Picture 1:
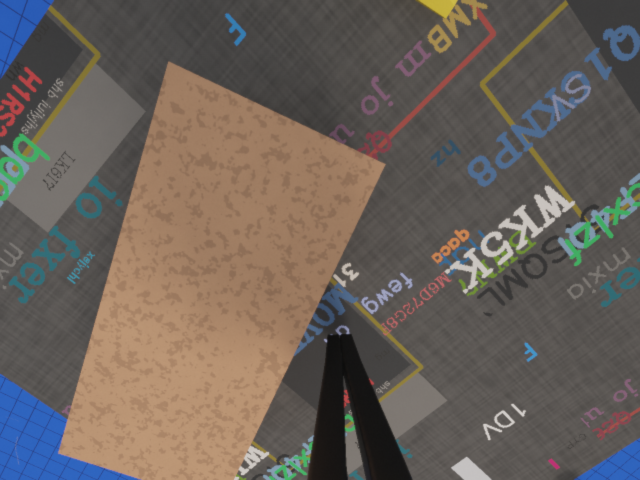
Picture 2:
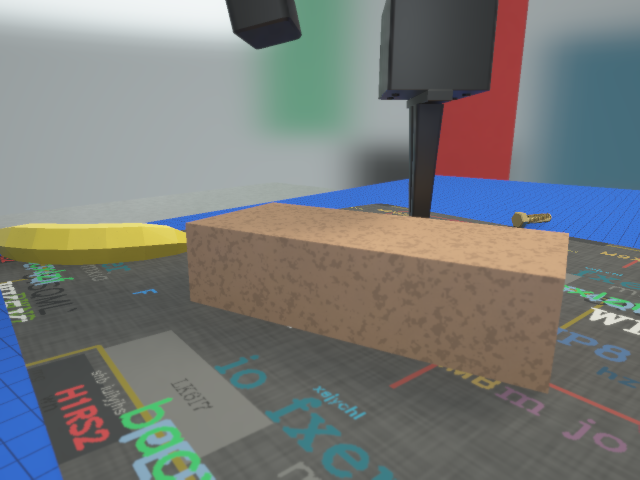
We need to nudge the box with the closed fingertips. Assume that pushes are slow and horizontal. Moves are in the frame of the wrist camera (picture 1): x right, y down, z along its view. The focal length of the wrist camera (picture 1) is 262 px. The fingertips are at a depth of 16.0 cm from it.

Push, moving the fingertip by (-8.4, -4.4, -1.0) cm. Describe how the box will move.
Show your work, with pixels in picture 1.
The push goes from (339, 342) to (195, 272).
In picture 1, it goes mostly left.
The center of mass is at (220, 303). Projected to the push's height, it's at (229, 290).
The push's line passes through the center of mass.
Pushing left, through the center of mass, slides it with almost no turn.
Answer: It slides along with almost no turn.

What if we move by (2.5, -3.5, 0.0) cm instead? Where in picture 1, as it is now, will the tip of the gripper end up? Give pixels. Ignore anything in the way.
(379, 285)
